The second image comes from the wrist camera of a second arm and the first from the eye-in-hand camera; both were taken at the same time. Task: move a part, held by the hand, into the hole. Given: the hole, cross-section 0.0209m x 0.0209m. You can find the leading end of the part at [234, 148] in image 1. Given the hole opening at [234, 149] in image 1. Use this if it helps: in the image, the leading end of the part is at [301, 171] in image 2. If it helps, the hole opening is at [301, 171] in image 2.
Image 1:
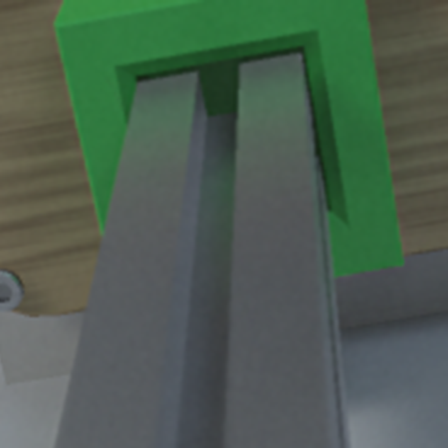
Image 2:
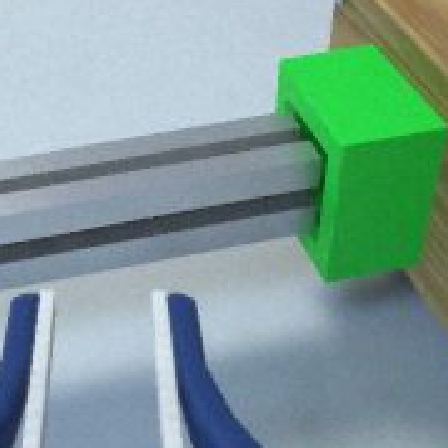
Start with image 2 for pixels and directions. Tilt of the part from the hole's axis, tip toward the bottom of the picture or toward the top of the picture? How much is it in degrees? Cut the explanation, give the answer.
0 degrees
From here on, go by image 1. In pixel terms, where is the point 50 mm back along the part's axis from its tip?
[228, 282]
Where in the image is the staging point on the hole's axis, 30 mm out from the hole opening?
[231, 222]
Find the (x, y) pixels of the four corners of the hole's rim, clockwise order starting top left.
[133, 79], [304, 49], [331, 216], [168, 244]
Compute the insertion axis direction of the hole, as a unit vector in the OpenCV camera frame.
[0.00, -0.50, 0.87]
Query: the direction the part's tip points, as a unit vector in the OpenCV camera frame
[0.00, -0.50, 0.87]
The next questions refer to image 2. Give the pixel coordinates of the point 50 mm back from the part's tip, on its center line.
[88, 209]
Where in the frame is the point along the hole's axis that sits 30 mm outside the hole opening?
[175, 194]
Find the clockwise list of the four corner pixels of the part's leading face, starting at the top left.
[288, 110], [322, 158], [313, 231], [282, 182]
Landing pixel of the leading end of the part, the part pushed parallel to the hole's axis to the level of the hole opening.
[301, 171]
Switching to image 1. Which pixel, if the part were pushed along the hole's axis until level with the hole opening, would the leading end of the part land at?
[234, 148]
